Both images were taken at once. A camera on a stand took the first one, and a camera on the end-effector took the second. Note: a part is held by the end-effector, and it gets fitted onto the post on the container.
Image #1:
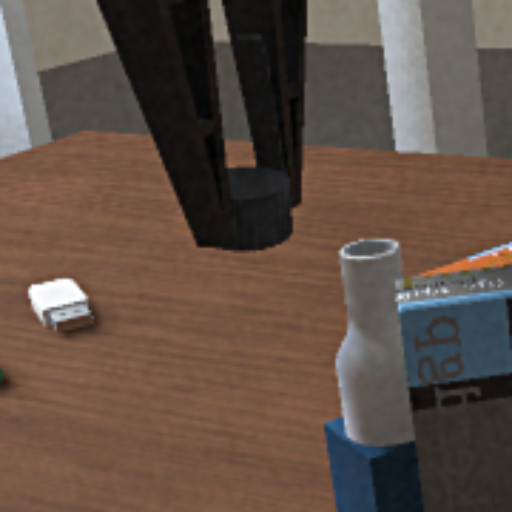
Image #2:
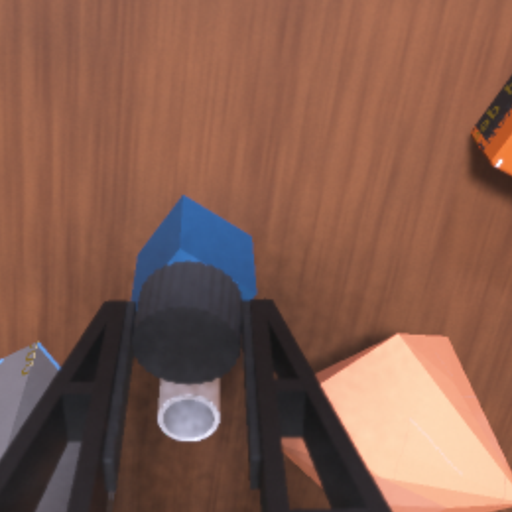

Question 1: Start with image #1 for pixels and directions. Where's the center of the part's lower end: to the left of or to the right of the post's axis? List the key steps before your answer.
Leading end at [248, 233], post at [369, 248]
Gap along the axis ≈ 1.6 mm
Pushed straight on, it lands at [249, 239]
Its miss has a component of 117.3 px to the left
Scale that way ≈ 4.45 px/mm
Offset = 117.3 / 4.45 = 26.4 mm
Answer: Left
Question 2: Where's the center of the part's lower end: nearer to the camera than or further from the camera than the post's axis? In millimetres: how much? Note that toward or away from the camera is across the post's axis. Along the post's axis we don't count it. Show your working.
Image #1: leading end at [248, 233], post at [369, 248]
Image #2: leading end at [191, 300], post at [188, 419]
Let g be the gap along the axis, d the offset away from image #1's camera, and s the offset to the right in image #1
s ≈ -26.3 mm
In image #1 it looks 7.1 mm out along the axis: 0.95 g + 0.31 d + 0.01 s = 7.1
In image #2 it looks -0.3 mm across the axis (right is positive): 0.81 d + 0.59 s = -0.3
Solving: g = 1.6 mm, d = 18.8 mm
Answer: Further, 18.8 mm
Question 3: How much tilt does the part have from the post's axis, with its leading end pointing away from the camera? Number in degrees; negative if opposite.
7
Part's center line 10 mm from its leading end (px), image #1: [245, 194]
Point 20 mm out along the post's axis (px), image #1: [358, 163]
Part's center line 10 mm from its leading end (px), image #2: [187, 336]
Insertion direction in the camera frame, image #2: [-0.03, -0.50, 0.87]
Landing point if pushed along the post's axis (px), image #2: [191, 296]
